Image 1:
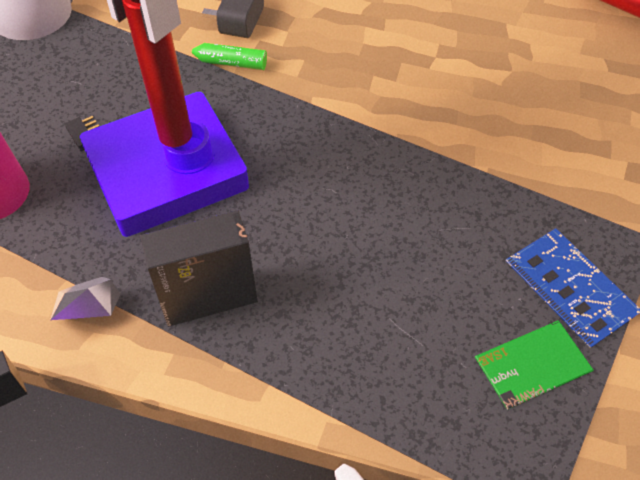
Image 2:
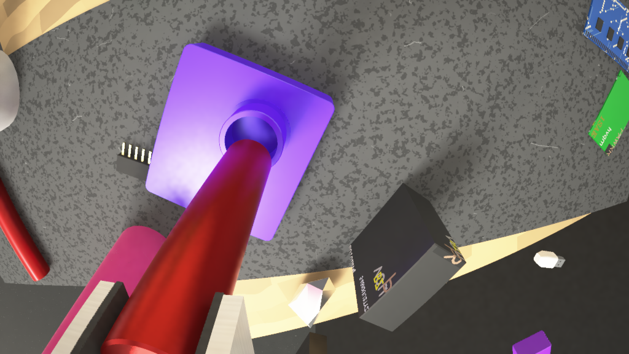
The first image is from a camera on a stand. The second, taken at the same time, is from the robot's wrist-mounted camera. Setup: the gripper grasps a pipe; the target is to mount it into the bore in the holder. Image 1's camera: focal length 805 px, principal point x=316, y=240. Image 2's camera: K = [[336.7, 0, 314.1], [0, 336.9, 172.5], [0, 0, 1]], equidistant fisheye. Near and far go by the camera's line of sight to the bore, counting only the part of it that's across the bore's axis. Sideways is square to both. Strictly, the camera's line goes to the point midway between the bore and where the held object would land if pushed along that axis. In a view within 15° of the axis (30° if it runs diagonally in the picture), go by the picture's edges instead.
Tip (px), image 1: x=175, y=134
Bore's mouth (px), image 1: x=185, y=136
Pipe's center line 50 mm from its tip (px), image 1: x=162, y=78
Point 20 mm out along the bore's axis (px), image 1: x=180, y=115
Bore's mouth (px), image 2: x=250, y=142
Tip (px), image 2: x=247, y=162
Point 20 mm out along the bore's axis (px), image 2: x=242, y=157
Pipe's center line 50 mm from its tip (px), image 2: x=220, y=217
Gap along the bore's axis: 7.3 mm
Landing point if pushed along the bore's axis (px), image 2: x=250, y=156
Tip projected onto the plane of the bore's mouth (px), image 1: x=177, y=142

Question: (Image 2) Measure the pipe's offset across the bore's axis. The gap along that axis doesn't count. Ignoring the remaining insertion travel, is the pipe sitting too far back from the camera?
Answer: Yes.

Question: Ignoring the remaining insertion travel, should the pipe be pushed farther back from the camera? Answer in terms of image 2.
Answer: No.

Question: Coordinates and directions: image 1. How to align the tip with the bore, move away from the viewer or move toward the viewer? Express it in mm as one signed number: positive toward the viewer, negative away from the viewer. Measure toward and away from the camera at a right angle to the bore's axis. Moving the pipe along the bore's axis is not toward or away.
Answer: -3.8
